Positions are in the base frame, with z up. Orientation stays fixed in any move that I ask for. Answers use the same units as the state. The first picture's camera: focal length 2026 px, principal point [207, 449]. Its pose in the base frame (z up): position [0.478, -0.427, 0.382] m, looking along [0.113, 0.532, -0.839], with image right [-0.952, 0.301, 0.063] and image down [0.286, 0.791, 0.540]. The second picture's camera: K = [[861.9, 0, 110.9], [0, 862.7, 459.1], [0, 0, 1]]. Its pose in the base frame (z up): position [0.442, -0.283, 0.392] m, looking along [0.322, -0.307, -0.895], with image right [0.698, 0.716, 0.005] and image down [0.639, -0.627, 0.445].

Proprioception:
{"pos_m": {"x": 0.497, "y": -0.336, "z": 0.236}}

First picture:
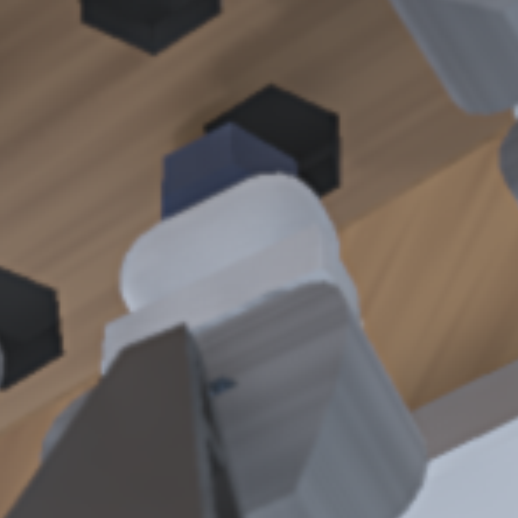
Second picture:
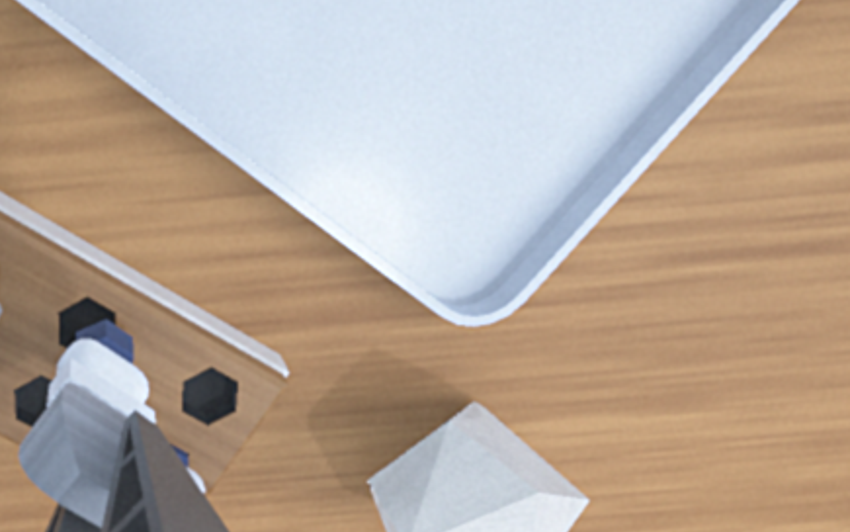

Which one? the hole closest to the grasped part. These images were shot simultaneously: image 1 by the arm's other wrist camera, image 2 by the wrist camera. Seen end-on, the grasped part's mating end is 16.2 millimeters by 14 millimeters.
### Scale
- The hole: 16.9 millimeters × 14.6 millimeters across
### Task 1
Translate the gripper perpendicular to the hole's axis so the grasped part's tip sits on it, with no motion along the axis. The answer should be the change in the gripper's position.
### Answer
{"x": -0.006, "y": 0.000, "z": 0.000}
